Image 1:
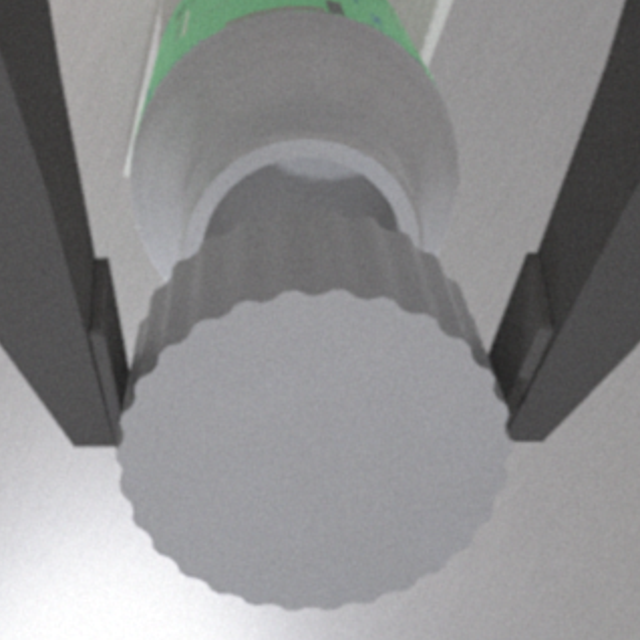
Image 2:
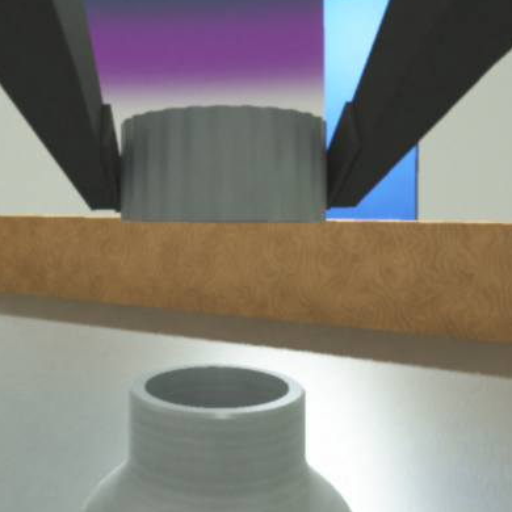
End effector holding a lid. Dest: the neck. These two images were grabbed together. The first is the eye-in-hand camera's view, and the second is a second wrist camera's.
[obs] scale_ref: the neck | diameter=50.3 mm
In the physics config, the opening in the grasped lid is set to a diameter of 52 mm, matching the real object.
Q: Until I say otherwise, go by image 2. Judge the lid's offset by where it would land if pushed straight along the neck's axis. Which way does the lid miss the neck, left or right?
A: right
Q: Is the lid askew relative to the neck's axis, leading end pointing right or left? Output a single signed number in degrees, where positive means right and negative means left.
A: 0
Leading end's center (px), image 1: [305, 373]
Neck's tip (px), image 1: [301, 257]
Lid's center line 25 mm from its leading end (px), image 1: [312, 460]
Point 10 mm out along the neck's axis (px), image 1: [304, 278]
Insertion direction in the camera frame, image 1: [0.00, -0.59, 0.81]
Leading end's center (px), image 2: [222, 221]
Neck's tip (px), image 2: [216, 384]
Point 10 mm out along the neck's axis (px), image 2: [216, 349]
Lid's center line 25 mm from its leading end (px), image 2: [222, 134]
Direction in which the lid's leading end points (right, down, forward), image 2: [-0.01, 1.00, -0.01]
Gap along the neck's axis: 46.6 mm
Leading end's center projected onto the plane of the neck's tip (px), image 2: [222, 384]
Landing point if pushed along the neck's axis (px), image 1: [293, 257]
